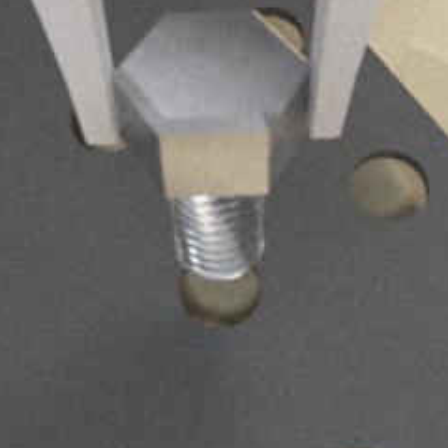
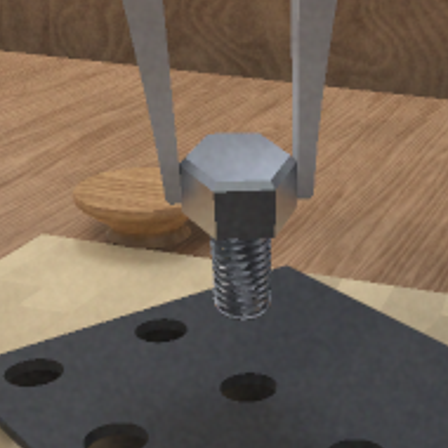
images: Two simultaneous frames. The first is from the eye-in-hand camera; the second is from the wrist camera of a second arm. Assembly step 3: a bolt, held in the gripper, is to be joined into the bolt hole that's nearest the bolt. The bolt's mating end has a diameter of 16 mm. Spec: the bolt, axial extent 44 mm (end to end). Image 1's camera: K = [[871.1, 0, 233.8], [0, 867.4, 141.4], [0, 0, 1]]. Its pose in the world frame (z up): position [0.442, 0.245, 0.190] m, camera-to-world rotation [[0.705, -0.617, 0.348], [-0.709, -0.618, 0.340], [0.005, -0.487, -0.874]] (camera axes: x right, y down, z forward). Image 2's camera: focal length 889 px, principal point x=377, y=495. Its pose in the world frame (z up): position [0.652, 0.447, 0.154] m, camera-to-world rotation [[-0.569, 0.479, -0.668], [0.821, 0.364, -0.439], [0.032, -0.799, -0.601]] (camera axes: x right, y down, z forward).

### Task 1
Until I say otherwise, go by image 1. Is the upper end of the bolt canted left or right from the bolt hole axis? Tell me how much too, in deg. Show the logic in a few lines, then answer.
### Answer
Bottom at x=219, y=245
30 mm back along its center line: x=214, y=129
If it were straight, that would be at x=217, y=167
The difference has a component of 2.4 px left
At about 6.71 px/mm, that's 2.4 / 6.71 = 0.4 mm
Its upper end leans asin(0.4 / 30) = 1° that way, so its bottom points right
=> 1° left
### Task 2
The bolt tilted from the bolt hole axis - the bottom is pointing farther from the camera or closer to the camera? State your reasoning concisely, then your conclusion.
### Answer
Bottom at x=219, y=245
30 mm back along its center line: x=214, y=129
If it were straight, that would be at x=217, y=167
The difference has a component of 40.6 px farther from the camera
At about 5.86 px/mm, that's 40.6 / 5.86 = 6.9 mm
Its upper end leans asin(6.9 / 30) = 13° that way, so its bottom points closer to the camera
=> closer
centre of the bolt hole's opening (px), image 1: x=220, y=287
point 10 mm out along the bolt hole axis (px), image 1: x=219, y=270
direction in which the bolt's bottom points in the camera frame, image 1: [0.01, 0.67, 0.74]
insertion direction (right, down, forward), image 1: [-0.01, 0.49, 0.87]
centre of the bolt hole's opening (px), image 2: x=248, y=387
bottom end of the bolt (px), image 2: x=242, y=303
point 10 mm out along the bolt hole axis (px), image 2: x=246, y=356
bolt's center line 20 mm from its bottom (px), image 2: x=241, y=242
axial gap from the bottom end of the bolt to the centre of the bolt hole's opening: 25.9 mm
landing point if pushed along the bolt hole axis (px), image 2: x=247, y=384
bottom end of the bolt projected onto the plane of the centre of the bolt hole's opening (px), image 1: x=220, y=294
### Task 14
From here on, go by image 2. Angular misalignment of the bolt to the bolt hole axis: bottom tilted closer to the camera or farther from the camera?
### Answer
farther
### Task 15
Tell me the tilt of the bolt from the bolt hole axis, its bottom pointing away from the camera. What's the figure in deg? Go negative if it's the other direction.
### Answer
13
